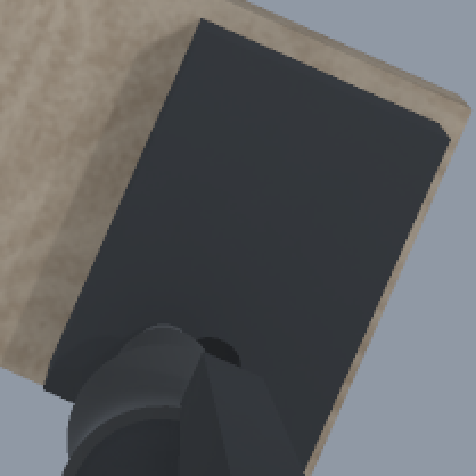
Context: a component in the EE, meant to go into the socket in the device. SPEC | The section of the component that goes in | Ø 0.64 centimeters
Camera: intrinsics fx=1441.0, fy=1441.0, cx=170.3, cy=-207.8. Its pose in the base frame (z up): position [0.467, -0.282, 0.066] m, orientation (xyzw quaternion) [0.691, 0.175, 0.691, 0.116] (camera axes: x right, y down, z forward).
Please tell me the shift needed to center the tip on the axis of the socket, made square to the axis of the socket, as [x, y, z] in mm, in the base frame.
[0.0, 0.1, 5.0]
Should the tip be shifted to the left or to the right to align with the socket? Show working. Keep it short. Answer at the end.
Tip at [163, 354], socket at [208, 371]
Gap along the axis ≈ 0.7 mm
Pushed straight in, it lands at [163, 351]
Its miss has a component of 45.6 px to the left
Scale that way ≈ 9.82 px/mm
Offset = 45.6 / 9.82 = 4.6 mm
So: right
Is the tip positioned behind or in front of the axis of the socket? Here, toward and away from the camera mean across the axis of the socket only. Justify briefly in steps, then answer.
Tip at [163, 354], socket at [208, 371]
Gap along the axis ≈ 0.7 mm
Pushed straight in, it lands at [163, 351]
Its miss has a component of 18.2 px toward the viewer
Scale that way ≈ 9.84 px/mm
Offset = 18.2 / 9.84 = 1.8 mm
So: in front
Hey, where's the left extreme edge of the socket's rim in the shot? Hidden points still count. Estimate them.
[175, 370]
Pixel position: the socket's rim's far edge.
[208, 404]
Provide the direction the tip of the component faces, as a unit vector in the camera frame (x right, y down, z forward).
[0.00, 0.00, 1.00]
